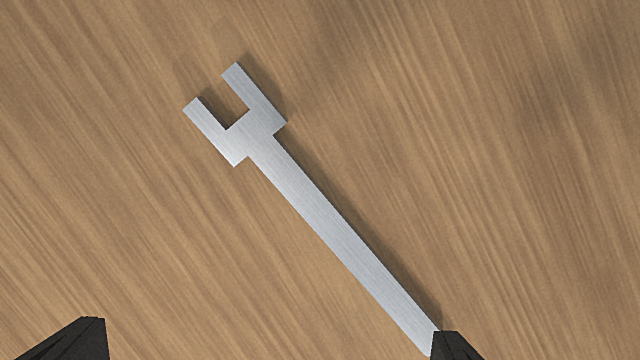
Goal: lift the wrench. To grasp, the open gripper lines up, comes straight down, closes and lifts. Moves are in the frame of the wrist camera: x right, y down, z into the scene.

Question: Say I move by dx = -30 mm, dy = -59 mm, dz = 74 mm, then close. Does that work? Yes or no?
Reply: Yes

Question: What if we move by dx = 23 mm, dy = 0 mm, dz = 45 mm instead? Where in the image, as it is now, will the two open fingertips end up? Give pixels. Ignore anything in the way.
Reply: (248, 293) and (460, 301)

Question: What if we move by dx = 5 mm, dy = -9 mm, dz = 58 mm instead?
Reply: (205, 259) and (398, 266)
